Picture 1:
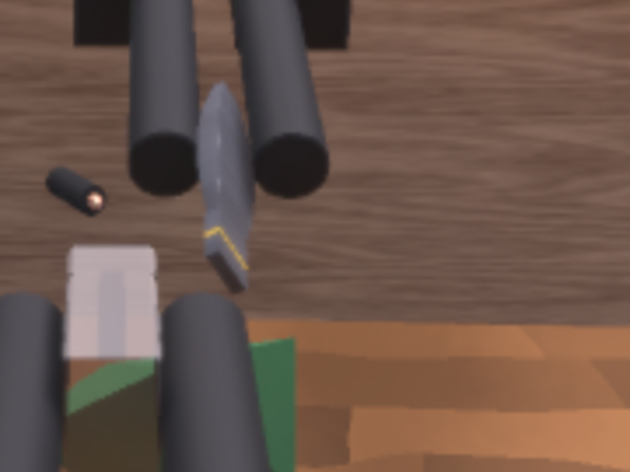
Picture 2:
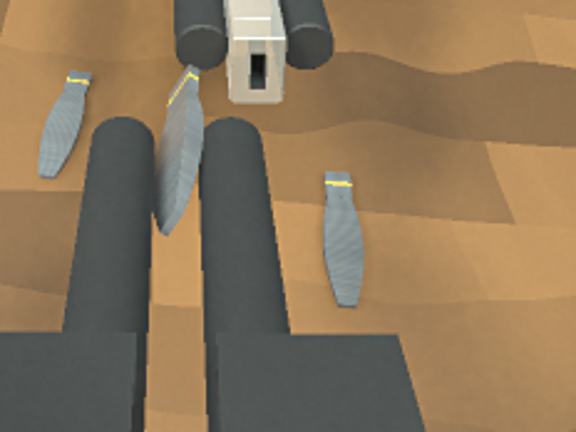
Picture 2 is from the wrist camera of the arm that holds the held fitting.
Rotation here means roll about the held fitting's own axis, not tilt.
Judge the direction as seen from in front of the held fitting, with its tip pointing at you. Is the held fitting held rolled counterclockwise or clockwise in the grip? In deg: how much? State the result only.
31° counterclockwise
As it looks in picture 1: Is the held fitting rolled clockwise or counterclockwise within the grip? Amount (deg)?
31° counterclockwise
